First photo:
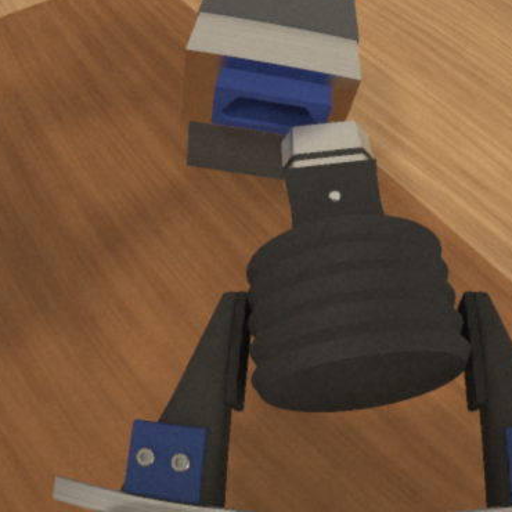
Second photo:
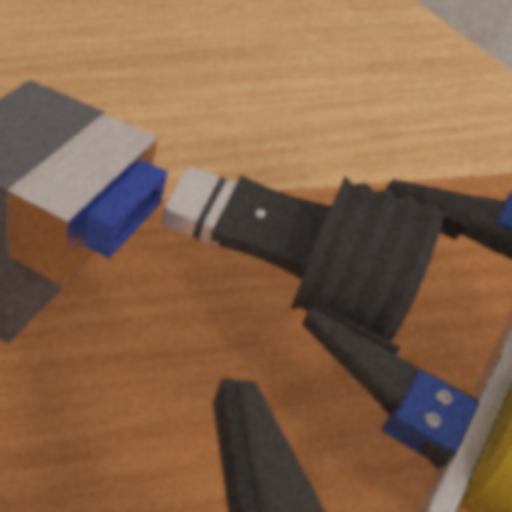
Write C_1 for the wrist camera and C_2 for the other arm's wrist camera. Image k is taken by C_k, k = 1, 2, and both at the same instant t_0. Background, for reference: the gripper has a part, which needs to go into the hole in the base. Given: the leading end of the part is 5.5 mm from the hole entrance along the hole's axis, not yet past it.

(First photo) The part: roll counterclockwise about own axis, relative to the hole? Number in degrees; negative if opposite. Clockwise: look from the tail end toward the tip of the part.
+16.7

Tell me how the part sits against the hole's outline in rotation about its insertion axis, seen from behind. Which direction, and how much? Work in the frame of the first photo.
Counterclockwise, 16.7 degrees

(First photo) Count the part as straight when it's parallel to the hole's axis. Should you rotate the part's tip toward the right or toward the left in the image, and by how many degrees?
Toward the right, 5.0°

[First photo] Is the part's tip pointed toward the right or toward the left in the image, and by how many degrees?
Toward the left, 5.0°

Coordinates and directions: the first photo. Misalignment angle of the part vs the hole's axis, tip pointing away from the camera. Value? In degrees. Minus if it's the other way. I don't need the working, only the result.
+1.3

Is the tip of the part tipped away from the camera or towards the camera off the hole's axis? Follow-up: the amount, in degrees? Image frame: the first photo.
1.3° away

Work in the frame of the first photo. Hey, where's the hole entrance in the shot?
[270, 114]

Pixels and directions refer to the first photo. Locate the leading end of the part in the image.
[323, 130]

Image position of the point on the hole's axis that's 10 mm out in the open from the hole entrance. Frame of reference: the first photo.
[268, 135]

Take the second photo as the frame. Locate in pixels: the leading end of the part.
[176, 191]

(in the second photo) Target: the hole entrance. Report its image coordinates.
[139, 213]

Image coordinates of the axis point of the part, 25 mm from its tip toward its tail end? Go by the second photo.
[239, 214]

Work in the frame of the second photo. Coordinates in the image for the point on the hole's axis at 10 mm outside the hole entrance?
[163, 225]

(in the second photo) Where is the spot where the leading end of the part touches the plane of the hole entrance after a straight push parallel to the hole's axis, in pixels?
[163, 185]

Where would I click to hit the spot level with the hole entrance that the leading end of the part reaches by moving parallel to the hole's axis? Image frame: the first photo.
[323, 119]

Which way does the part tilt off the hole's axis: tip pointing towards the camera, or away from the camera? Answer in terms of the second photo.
towards

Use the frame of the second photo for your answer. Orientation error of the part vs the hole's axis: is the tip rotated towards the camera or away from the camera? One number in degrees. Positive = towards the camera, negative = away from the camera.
+2.0
